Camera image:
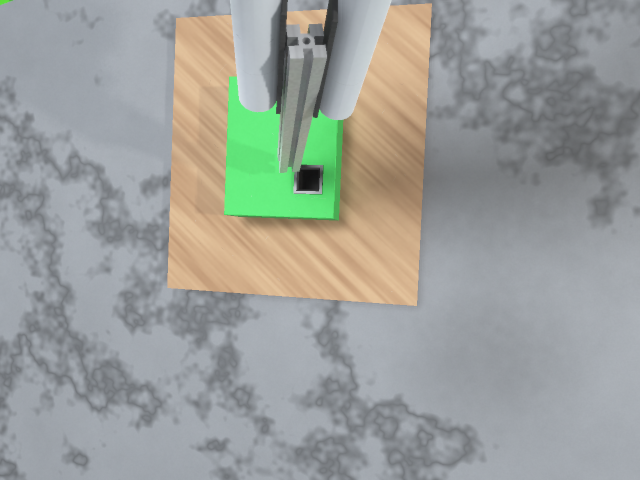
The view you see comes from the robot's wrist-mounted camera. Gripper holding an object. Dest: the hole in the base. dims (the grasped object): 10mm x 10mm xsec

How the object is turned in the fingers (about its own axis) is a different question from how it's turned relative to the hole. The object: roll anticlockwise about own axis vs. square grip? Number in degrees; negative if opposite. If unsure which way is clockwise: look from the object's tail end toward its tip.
10

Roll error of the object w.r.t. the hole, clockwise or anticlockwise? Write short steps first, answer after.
Across its tip, its midline runs from (278, 163) to (298, 162)
Matched to the hole, that would run from (278, 161) to (298, 163)
So it's rolled about 10° anticlockwise
So: anticlockwise

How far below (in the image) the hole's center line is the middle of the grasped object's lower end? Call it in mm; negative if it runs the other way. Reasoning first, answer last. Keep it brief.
Tip at (288, 162), hole at (308, 179)
Gap along the axis ≈ 12.8 mm
Pushed straight in, it lands at (294, 167)
Its miss has a component of 12.3 px toward the top of the picture
Scale that way ≈ 1.87 px/mm
Offset = 12.3 / 1.87 = 6.6 mm
So: -6.6

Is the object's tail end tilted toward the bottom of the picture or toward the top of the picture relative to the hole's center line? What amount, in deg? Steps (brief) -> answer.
Tip at (288, 162)
50 mm back along its center line: (295, 115)
If it were straight, that would be at (254, 137)
The difference has a component of 22.1 px toward the top of the picture
At about 2.66 px/mm, that's 22.1 / 2.66 = 8.3 mm
Its tail end leans asin(8.3 / 50) = 10° that way, so its tip points toward the bottom of the picture
So: 10 deg up

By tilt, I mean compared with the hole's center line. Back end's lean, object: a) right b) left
a

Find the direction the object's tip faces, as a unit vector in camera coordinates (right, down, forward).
[-0.14, 0.15, 0.98]

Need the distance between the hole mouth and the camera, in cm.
20.8 cm

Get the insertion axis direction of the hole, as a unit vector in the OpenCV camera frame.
[0.17, -0.02, 0.99]

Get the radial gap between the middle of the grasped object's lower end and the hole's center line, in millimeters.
10.0
